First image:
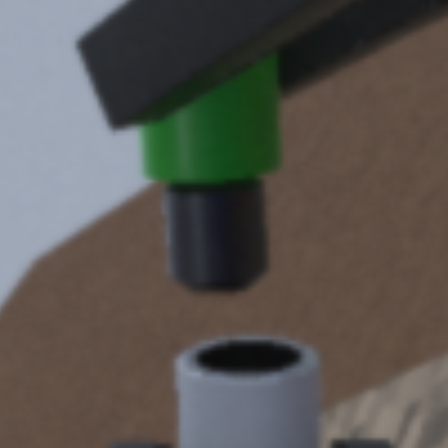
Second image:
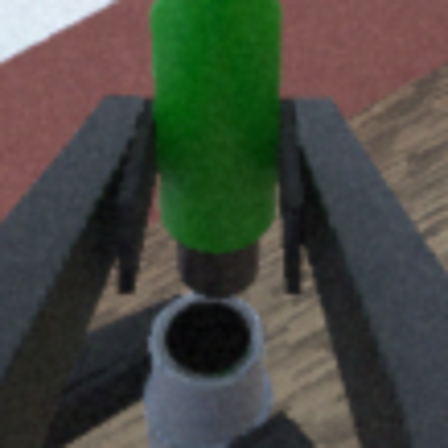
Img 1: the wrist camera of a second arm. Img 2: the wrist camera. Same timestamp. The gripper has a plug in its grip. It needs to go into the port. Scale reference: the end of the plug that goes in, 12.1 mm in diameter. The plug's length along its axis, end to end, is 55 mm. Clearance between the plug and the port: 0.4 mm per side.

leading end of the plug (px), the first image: (220,285)
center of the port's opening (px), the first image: (248,357)
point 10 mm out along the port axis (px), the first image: (247,275)
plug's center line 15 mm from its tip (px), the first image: (212,161)
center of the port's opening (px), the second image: (207,336)
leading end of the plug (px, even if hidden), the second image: (218,274)
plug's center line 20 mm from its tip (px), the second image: (217,176)
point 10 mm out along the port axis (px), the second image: (206,294)
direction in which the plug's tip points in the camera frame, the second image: [-0.03, 0.81, 0.58]
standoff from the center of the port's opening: 7 mm
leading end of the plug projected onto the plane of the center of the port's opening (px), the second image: (219,305)
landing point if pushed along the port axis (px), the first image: (222,345)
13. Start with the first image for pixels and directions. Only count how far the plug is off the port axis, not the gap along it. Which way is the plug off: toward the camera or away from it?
Away from the camera, 5 mm.
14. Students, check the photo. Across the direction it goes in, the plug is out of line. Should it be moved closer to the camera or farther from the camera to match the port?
Closer
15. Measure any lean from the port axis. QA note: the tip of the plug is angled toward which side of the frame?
Right
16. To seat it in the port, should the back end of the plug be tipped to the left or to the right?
right
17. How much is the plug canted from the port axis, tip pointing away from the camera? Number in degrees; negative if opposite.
-2
